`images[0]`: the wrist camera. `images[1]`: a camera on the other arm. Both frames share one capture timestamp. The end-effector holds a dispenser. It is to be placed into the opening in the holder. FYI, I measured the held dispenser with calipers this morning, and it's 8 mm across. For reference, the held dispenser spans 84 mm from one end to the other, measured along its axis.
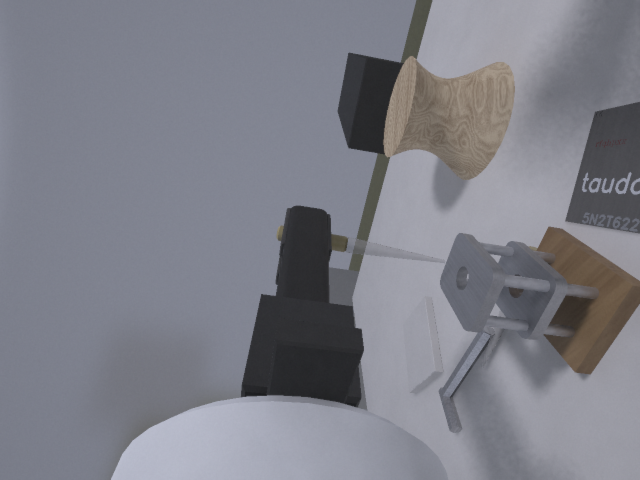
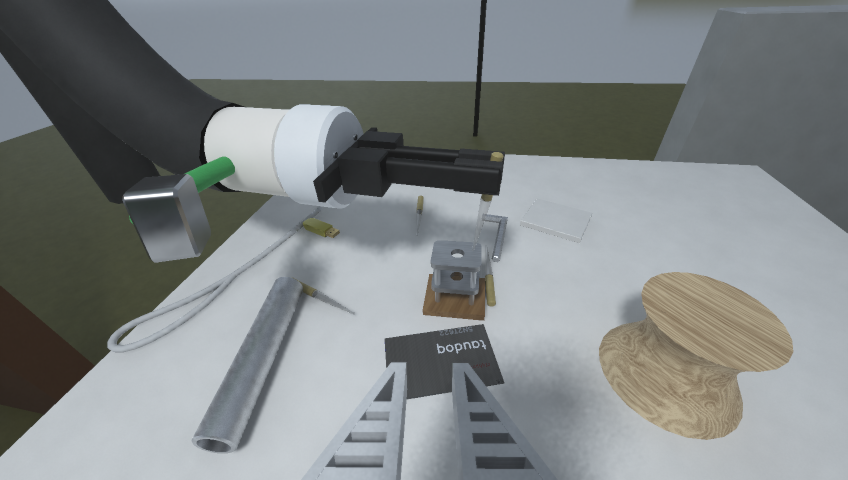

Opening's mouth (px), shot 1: (462, 278)
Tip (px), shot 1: (444, 261)
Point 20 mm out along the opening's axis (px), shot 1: (420, 272)
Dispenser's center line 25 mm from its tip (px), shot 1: (394, 252)
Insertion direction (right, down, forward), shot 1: [0.99, 0.15, 0.09]
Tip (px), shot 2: (472, 250)
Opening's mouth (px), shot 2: (457, 253)
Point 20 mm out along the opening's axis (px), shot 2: (458, 234)
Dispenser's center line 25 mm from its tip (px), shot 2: (479, 225)
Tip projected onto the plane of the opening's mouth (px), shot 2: (472, 255)
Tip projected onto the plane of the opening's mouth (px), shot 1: (453, 263)
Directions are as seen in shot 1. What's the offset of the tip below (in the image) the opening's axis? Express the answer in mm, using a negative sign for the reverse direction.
-7
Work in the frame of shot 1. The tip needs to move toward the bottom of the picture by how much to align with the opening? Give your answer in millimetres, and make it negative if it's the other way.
7
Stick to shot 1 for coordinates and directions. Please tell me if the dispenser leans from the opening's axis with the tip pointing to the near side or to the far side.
Near side
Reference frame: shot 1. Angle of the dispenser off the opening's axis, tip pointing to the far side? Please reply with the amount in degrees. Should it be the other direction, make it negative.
-8.1
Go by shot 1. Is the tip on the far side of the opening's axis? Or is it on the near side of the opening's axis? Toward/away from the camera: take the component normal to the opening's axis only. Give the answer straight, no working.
Far side
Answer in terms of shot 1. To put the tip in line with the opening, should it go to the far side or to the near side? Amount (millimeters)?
11 mm to the near side
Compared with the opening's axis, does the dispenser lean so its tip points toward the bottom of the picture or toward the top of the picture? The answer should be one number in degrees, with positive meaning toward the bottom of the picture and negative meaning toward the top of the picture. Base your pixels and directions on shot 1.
1.6
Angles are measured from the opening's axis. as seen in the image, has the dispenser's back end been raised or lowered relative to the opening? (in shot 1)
it's been raised.
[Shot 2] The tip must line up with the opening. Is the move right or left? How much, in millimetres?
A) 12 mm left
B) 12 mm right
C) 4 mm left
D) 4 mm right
A
